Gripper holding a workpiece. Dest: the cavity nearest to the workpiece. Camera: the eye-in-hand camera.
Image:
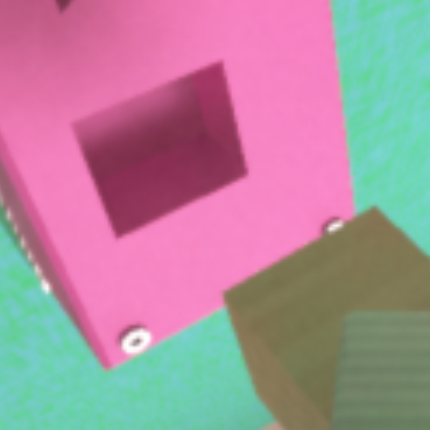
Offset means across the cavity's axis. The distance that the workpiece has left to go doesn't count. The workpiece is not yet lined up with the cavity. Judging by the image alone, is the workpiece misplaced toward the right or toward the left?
Toward the right
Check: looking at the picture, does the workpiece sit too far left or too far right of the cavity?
Too far right
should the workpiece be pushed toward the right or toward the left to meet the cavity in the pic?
toward the left
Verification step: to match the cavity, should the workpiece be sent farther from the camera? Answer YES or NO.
NO
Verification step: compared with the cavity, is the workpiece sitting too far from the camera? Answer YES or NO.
YES
